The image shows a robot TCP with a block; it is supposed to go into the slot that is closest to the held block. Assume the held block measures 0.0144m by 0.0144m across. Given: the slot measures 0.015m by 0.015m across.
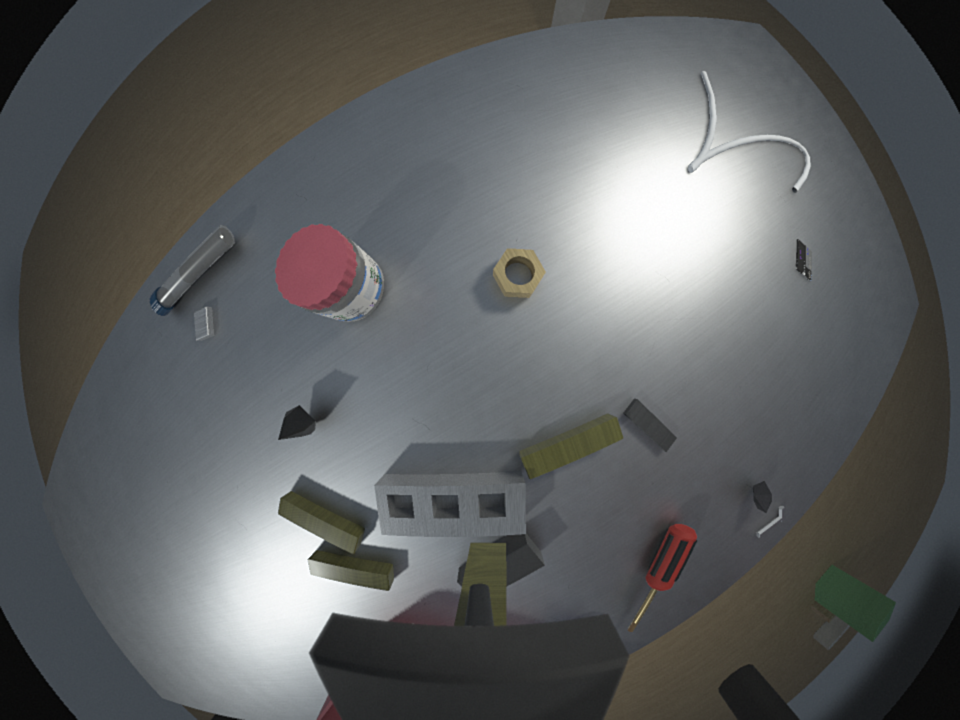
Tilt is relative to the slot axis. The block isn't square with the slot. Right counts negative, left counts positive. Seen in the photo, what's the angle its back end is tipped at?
3°
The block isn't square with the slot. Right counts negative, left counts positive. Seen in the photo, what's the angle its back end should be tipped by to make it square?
-3°
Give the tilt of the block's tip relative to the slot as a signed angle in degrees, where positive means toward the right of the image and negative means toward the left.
+3°
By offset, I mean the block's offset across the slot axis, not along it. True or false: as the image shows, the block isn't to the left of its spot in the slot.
False
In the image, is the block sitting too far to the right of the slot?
No
